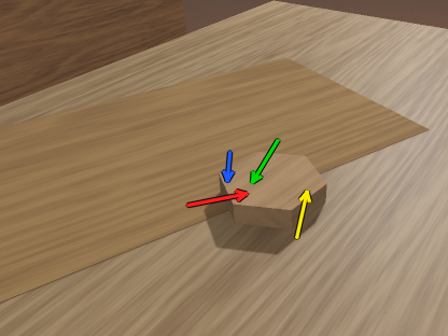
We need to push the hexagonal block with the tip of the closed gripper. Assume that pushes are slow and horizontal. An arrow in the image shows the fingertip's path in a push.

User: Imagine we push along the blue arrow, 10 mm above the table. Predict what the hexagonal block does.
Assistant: It slides, and turns counterclockwise by about 20° (seen from above).
